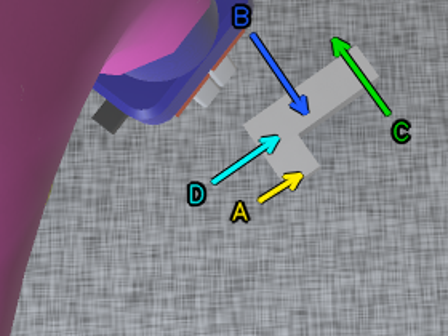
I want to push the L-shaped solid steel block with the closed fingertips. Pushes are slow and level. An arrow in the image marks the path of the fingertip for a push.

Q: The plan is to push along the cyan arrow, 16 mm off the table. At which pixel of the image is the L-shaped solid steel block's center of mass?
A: [308, 116]

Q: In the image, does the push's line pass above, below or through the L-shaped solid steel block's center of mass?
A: Through it

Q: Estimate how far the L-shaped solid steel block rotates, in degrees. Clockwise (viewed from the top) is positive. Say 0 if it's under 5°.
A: 0
